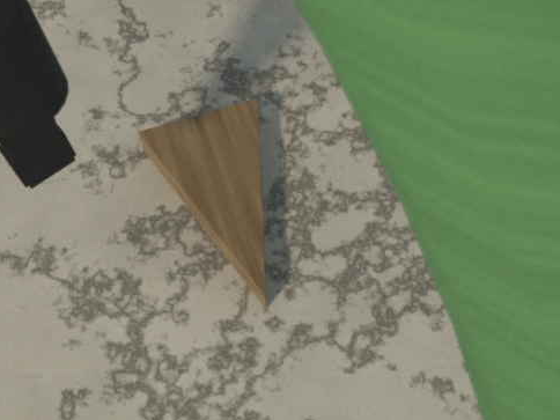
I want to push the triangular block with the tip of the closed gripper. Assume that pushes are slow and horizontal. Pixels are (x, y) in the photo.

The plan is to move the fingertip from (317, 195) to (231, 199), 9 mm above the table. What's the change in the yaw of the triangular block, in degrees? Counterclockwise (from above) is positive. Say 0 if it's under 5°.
-27
